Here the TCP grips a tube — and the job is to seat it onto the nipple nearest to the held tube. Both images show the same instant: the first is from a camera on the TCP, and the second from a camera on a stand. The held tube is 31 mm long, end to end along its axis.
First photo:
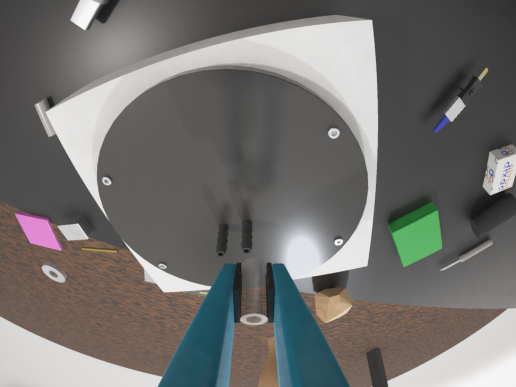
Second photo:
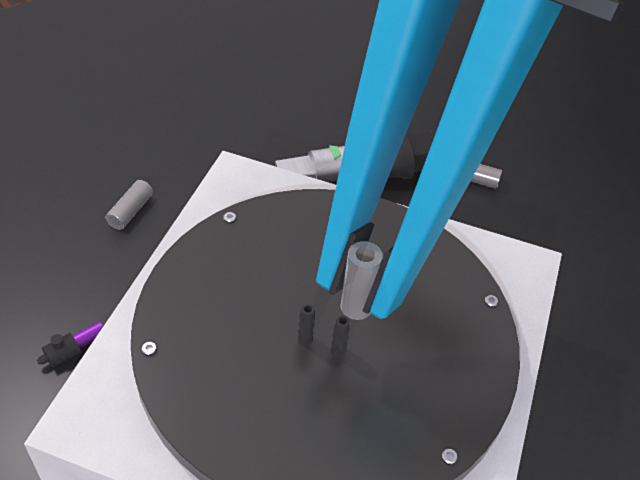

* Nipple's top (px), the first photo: (246, 250)
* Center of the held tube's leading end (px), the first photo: (253, 264)
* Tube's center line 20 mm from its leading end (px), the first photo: (253, 298)
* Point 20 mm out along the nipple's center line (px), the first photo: (245, 281)
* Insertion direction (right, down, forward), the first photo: [0.00, -0.61, 0.79]
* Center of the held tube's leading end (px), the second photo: (356, 307)
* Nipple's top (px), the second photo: (342, 320)
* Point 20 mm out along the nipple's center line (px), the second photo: (347, 289)
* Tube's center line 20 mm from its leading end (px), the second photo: (361, 274)
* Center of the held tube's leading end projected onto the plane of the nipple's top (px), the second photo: (353, 323)
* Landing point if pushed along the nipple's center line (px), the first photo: (253, 249)
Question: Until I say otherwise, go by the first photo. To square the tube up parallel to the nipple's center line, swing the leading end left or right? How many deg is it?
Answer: 0°
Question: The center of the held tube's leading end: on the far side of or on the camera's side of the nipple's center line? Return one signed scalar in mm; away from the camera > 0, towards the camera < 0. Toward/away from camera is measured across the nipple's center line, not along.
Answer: -2
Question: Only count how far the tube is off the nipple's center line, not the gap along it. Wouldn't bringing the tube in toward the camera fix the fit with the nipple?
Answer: No
